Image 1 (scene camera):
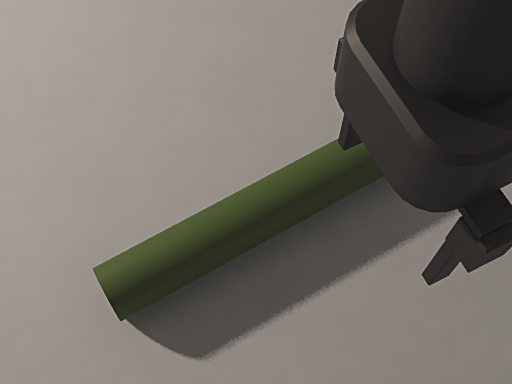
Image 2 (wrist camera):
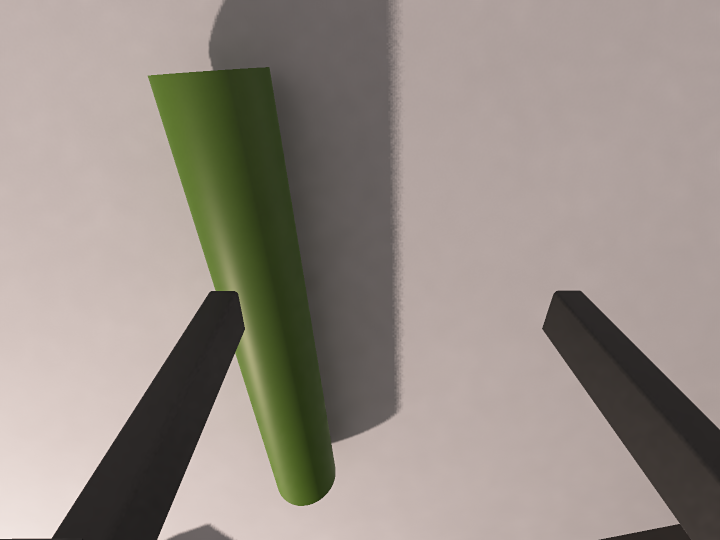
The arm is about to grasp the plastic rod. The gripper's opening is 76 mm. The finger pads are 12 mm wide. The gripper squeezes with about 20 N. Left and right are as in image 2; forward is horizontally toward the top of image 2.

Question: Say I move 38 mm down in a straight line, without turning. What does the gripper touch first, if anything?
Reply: The plastic rod
